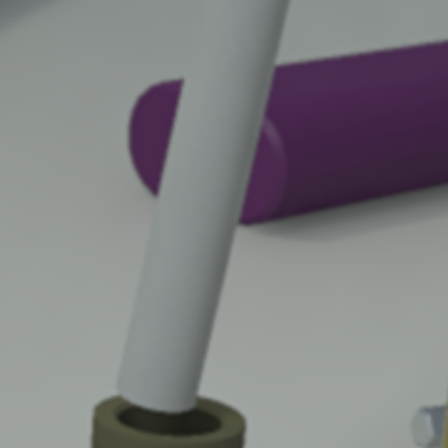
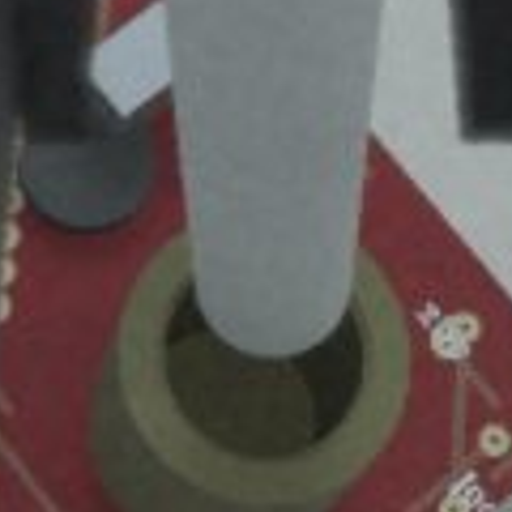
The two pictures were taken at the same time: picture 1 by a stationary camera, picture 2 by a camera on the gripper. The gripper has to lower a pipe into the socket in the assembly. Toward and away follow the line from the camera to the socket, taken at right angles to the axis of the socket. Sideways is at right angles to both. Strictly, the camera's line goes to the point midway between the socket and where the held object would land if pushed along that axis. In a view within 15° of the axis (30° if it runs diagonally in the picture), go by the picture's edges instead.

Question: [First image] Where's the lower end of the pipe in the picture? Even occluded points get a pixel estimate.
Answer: (155, 394)
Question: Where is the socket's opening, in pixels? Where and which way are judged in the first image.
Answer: (170, 416)
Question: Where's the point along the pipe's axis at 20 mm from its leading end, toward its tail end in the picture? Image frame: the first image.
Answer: (202, 189)
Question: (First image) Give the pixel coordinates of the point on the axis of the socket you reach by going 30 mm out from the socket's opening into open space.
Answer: (195, 99)
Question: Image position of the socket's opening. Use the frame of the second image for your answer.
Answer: (265, 353)
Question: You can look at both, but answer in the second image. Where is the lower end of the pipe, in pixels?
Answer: (273, 278)
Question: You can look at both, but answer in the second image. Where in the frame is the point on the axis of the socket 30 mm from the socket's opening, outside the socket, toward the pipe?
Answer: (373, 177)
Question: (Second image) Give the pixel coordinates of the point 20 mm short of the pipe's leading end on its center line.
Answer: (273, 171)
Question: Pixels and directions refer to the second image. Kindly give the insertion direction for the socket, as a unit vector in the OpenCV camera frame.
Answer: [-0.14, 0.43, 0.89]
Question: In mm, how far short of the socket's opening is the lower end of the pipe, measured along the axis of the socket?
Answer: 2.9 mm
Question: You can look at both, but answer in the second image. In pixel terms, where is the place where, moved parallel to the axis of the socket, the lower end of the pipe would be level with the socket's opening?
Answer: (264, 293)
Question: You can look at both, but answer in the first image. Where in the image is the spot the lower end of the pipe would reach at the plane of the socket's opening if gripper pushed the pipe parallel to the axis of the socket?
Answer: (153, 424)
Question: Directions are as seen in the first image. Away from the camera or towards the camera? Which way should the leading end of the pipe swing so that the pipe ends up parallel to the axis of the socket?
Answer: Towards
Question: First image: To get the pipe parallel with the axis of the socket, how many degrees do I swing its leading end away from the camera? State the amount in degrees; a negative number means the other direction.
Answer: -2.6
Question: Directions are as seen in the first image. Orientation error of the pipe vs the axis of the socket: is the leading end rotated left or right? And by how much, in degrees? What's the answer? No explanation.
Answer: 7.9° left
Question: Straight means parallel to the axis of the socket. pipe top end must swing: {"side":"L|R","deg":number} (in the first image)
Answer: {"side":"L","deg":7.9}
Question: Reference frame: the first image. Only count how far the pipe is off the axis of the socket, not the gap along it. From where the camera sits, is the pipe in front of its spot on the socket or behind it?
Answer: in front
